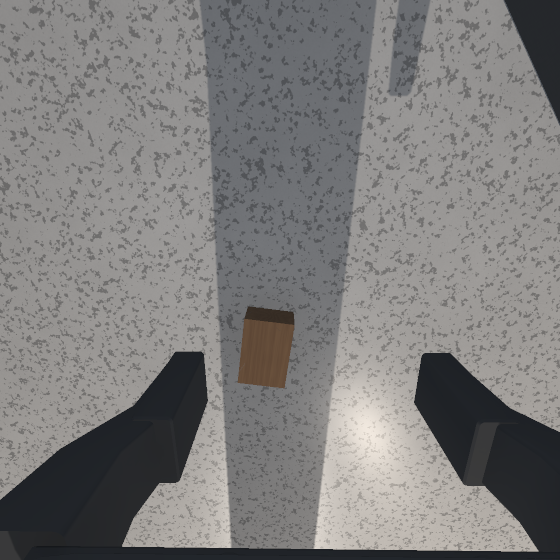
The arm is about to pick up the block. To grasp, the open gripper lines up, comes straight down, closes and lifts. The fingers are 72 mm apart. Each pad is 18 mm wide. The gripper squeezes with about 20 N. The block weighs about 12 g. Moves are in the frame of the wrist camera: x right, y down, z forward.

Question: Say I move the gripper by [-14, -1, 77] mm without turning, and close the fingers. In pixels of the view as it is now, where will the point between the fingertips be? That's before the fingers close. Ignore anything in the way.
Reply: [274, 334]

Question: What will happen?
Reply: It's held firmly, and lifts cleanly.
